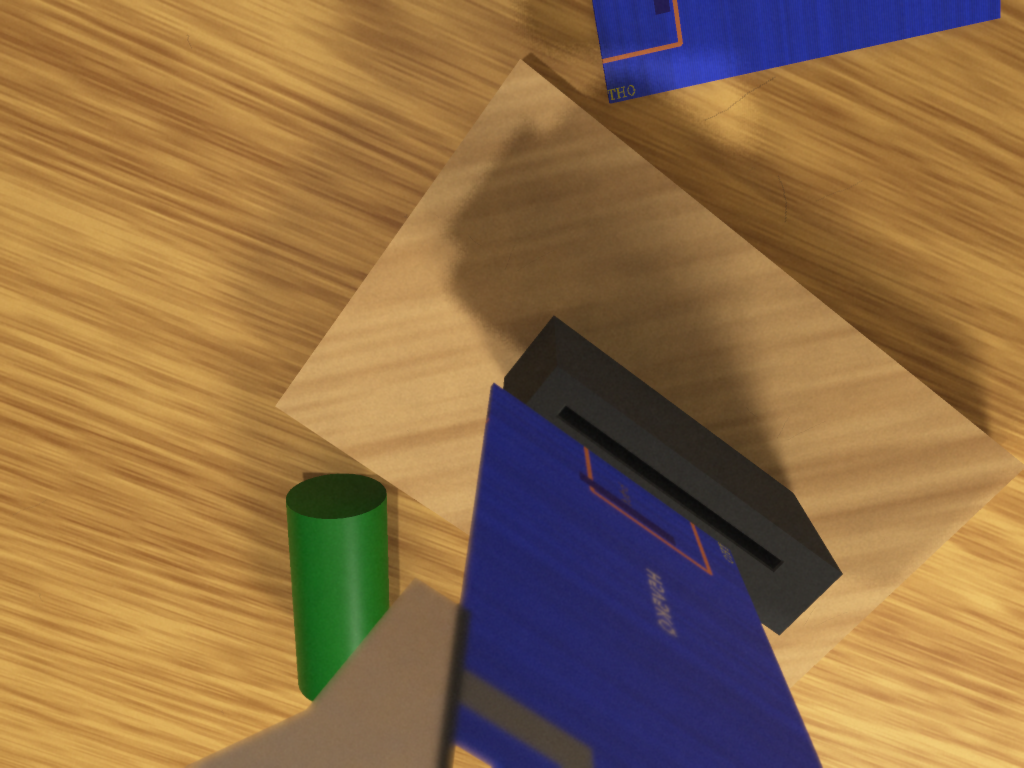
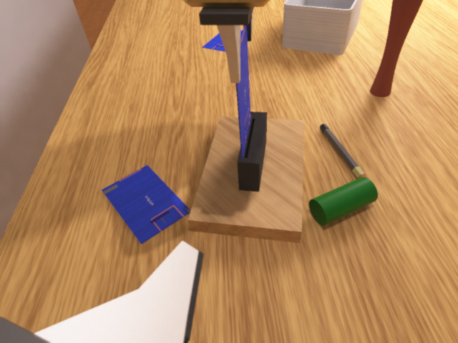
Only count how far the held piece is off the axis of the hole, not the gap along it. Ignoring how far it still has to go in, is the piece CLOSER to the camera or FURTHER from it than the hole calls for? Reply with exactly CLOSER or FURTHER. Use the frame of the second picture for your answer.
CLOSER
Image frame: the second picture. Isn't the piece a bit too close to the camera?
Yes
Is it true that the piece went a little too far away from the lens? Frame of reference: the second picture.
No
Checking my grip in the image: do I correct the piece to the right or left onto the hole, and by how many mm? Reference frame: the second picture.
Right, 3.0 mm
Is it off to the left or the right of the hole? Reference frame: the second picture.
left
